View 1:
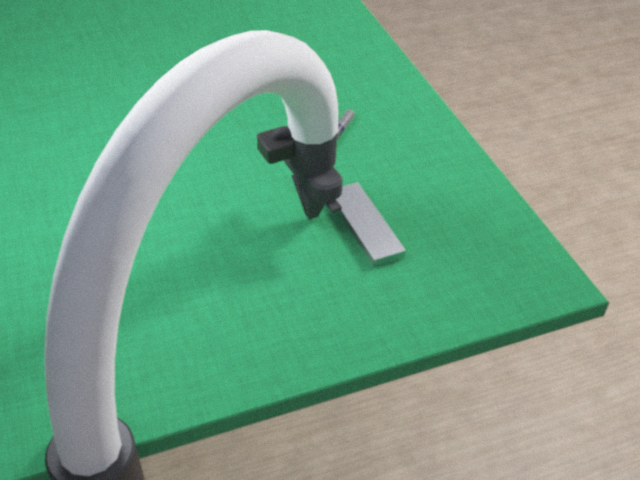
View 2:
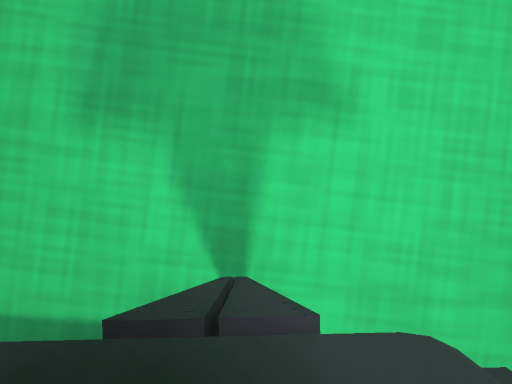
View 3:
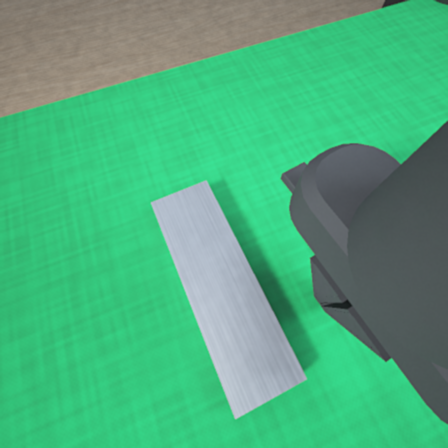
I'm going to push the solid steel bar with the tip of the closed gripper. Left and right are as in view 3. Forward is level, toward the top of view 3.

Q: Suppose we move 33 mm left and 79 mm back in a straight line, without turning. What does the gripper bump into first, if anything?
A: The solid steel bar
